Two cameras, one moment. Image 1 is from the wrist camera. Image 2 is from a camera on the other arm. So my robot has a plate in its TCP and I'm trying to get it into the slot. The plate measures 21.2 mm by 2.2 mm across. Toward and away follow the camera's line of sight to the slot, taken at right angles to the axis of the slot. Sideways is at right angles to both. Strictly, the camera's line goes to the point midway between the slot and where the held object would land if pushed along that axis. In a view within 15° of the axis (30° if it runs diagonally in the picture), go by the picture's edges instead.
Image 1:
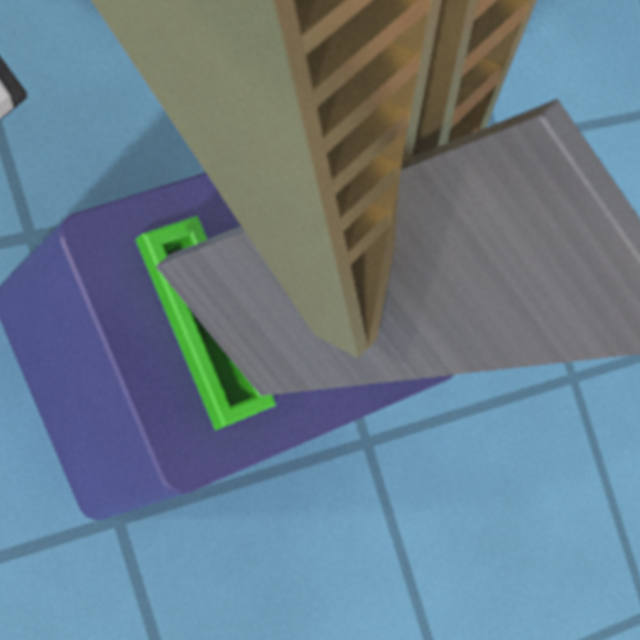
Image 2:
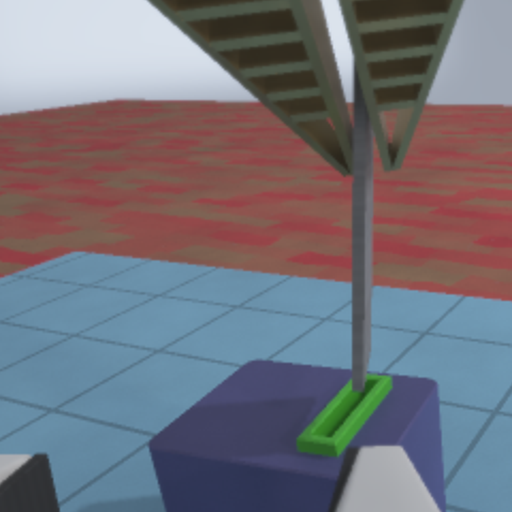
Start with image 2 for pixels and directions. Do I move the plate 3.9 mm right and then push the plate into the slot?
Not yet. That move goes the wrong way. Swing the plate's tail end 6 degrees left and 4 degrees closer to the camera, pivoting on its tip. Roll it 20 degrees clockwise, as seen from its tail end. Shift the plate 3.9 mm left. Then guide it straight in.
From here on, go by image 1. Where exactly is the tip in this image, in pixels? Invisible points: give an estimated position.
(214, 326)
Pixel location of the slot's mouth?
(211, 319)
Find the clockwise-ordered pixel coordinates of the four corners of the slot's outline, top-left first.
(163, 243), (191, 234), (258, 395), (231, 406)
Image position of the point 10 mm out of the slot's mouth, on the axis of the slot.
(240, 302)
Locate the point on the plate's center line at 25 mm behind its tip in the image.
(295, 307)
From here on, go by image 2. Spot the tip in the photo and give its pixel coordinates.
(362, 370)
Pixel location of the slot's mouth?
(346, 404)
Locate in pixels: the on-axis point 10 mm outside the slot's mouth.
(341, 361)
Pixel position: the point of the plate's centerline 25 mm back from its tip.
(363, 249)
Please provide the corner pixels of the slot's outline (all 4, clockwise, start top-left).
(361, 376), (378, 378), (330, 436), (310, 433)
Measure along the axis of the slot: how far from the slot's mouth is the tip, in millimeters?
7.6 mm
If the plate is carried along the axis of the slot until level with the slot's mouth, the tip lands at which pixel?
(365, 402)
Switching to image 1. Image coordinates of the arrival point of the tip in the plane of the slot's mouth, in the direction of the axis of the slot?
(192, 339)
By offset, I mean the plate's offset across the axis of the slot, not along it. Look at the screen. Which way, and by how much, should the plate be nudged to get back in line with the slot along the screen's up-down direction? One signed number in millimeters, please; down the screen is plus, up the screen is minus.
-1.0 mm
